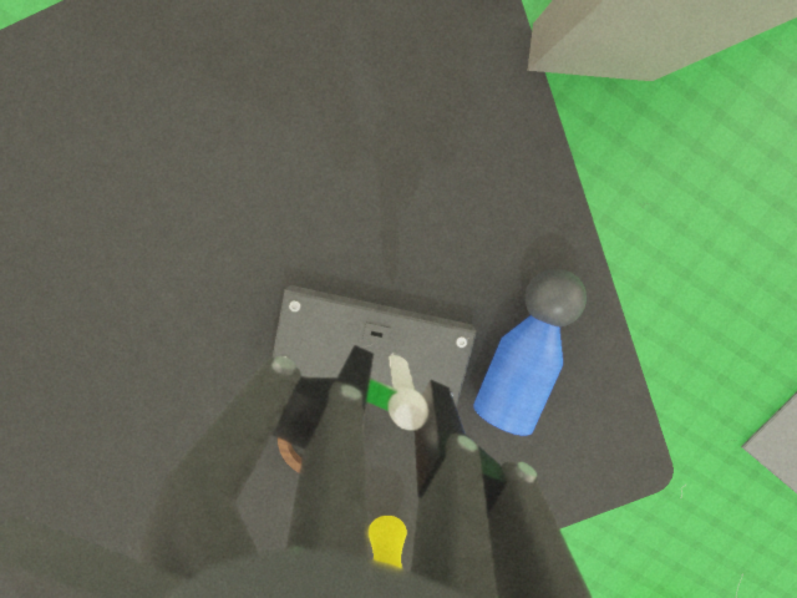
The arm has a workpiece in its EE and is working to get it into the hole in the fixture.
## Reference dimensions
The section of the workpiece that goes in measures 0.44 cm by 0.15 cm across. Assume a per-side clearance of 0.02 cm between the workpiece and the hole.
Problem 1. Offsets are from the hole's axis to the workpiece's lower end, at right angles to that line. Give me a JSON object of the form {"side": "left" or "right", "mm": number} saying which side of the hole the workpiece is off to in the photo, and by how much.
{"side": "right", "mm": 8}

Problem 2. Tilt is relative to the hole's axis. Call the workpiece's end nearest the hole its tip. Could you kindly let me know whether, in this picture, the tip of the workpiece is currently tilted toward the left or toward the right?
The tip is tilted toward the left.

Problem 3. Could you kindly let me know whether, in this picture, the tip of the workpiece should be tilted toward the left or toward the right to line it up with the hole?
The tip should be tilted toward the right.

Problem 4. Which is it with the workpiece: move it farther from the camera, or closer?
Move it closer to the camera, 3 mm.

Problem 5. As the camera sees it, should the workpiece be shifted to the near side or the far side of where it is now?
the near side

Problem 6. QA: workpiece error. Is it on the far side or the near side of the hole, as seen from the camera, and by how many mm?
Far side, 3 mm

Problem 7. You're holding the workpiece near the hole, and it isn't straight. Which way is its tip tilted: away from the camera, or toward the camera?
away

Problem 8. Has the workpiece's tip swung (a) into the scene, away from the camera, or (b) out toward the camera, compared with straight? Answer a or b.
a
